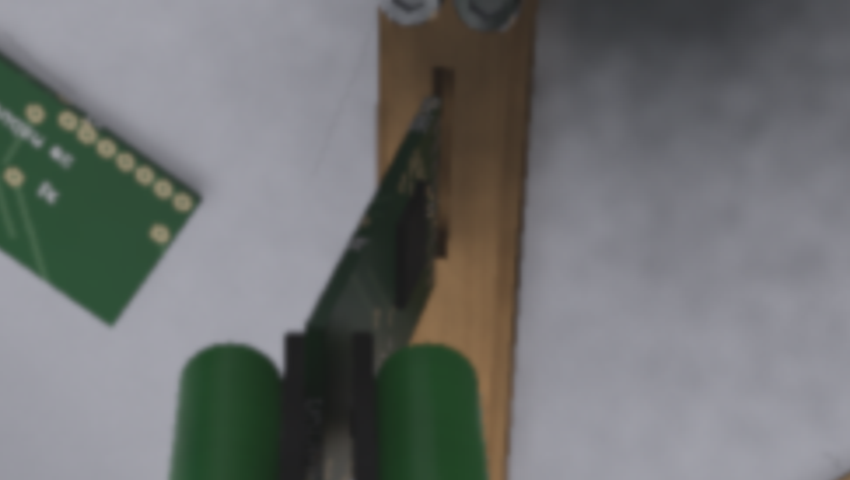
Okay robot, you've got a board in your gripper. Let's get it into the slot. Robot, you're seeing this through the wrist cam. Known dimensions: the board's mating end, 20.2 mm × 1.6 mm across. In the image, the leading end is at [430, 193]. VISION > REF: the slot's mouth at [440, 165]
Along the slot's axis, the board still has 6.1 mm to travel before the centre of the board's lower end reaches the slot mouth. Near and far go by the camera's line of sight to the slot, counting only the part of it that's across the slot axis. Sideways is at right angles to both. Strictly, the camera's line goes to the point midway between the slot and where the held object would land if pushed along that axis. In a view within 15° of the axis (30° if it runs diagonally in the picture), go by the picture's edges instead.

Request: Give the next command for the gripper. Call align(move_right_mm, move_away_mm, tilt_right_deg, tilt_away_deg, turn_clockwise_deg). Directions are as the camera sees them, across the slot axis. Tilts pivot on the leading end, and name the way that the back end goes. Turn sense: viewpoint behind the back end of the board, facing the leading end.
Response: align(-0.3, 0.1, 0, 0, 0)
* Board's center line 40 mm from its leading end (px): [328, 407]
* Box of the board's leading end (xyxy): [419, 95, 442, 285]
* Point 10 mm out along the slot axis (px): [419, 210]
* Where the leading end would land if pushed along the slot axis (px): [443, 166]
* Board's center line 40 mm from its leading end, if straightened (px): [330, 407]
